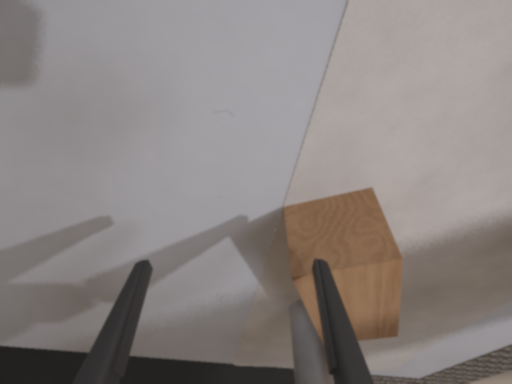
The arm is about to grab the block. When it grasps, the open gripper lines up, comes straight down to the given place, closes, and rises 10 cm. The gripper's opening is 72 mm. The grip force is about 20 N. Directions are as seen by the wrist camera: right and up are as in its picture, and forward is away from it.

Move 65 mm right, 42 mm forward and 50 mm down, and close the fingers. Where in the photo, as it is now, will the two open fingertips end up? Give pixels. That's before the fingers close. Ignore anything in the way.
(286, 330) and (407, 329)

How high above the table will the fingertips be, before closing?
51 mm

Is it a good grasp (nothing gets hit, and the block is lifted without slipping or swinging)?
No

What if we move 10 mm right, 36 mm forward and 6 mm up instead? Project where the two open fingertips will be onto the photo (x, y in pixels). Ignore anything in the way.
(191, 237) and (317, 236)

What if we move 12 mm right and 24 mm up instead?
(177, 210) and (338, 210)

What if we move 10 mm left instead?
(128, 263) and (290, 262)
